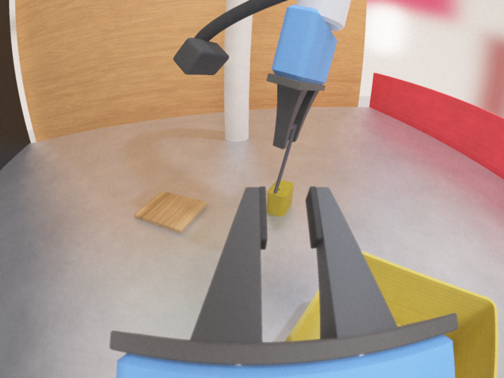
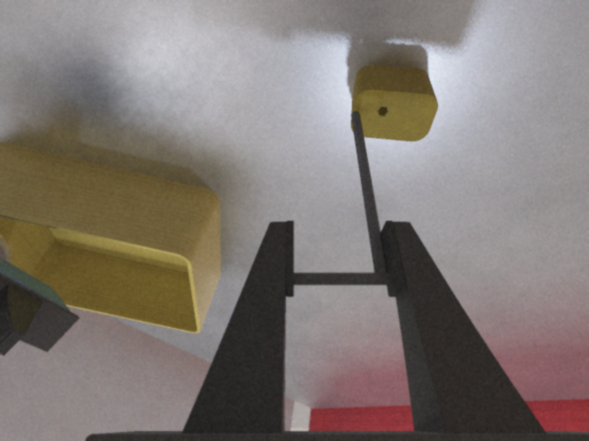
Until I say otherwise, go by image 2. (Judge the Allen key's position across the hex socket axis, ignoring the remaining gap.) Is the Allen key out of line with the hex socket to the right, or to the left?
left
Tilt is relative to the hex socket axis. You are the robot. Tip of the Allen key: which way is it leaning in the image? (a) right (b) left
b
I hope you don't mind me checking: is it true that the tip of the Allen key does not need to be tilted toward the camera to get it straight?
Yes
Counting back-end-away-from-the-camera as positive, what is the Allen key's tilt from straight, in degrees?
11 degrees
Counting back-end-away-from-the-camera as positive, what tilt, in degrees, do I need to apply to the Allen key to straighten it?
-11 degrees
